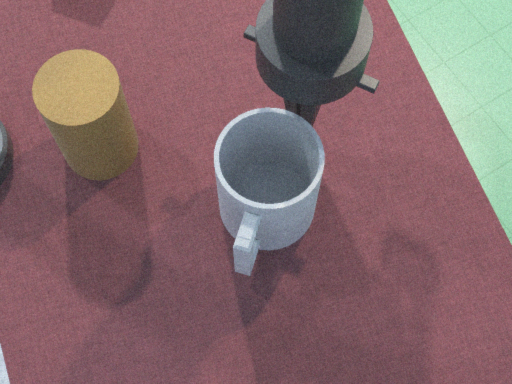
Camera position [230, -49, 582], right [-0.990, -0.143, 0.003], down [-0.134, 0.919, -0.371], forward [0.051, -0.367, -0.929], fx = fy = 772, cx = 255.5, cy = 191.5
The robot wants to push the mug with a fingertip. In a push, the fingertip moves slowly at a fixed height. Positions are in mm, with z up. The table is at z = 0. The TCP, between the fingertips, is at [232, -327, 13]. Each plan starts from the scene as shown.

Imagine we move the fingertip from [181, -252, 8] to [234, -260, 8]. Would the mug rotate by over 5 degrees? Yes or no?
No

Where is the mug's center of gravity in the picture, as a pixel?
[265, 193]

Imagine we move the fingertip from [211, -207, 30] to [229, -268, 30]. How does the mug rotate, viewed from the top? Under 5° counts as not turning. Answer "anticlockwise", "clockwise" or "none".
anticlockwise

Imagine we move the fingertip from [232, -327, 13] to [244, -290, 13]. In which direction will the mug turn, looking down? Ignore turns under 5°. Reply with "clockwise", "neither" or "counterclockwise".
neither

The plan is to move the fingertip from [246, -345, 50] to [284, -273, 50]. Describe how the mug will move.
It slides, and turns counterclockwise by about 40° (seen from above).

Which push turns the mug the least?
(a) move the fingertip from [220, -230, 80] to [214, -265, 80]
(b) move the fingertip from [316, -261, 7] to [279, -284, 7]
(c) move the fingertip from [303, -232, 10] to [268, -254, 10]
(c)
